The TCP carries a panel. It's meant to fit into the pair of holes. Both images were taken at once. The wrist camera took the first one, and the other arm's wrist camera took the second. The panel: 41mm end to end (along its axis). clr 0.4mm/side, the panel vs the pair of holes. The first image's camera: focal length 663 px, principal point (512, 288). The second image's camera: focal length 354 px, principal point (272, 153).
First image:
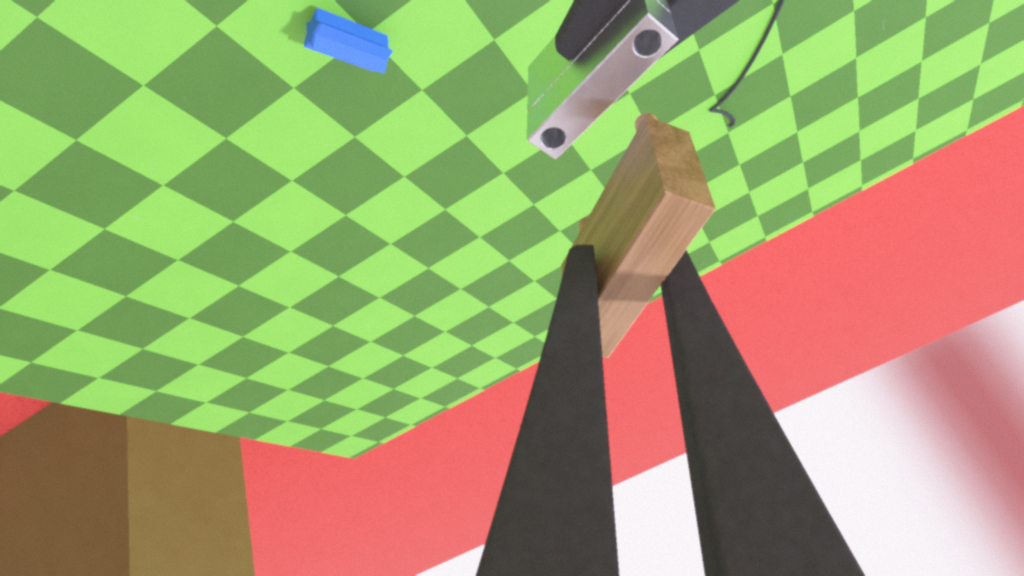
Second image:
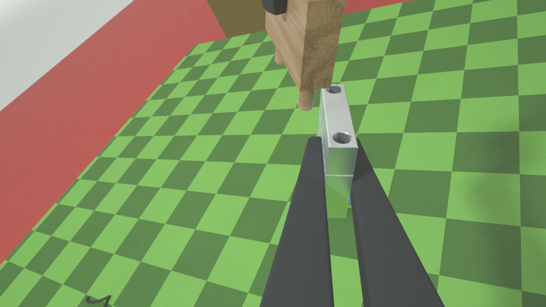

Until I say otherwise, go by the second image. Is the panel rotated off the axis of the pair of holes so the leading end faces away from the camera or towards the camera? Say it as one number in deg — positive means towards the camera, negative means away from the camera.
-4

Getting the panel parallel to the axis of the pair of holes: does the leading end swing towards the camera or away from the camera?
Towards

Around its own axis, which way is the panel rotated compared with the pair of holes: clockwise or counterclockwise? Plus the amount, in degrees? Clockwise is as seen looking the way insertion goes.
17° counterclockwise

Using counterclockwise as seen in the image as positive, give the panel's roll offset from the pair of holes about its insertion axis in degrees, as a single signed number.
17

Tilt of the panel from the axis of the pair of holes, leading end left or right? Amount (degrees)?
3° left

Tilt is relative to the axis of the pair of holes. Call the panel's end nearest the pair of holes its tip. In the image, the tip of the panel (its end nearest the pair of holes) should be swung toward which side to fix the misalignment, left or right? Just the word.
right

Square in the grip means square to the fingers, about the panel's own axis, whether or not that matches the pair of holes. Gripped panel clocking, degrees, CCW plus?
-23°

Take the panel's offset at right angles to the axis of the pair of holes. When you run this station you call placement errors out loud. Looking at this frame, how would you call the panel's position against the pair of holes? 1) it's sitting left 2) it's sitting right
1

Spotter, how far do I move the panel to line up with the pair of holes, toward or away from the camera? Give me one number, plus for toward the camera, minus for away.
+10.8 mm

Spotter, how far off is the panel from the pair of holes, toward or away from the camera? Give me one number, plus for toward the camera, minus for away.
-10.8 mm
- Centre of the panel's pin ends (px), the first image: (615, 175)
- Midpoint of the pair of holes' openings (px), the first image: (597, 94)
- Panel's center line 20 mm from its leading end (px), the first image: (623, 223)
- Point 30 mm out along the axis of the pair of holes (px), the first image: (606, 173)
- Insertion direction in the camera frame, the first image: [0.03, -0.74, 0.67]
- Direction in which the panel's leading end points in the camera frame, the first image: [0.02, -0.68, 0.74]
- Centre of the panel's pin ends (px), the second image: (292, 83)
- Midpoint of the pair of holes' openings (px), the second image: (337, 111)
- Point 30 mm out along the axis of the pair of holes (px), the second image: (347, 32)
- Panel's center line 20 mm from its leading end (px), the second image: (296, 35)
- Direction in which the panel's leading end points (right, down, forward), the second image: [-0.03, 0.71, 0.70]
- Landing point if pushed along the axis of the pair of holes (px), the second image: (292, 94)
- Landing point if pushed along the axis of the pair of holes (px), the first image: (613, 163)

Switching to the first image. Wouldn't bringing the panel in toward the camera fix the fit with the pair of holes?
Yes

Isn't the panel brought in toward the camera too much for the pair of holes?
No

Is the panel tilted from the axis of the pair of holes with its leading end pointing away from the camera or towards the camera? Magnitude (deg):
5° away

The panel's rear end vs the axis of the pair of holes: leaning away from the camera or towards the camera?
Towards
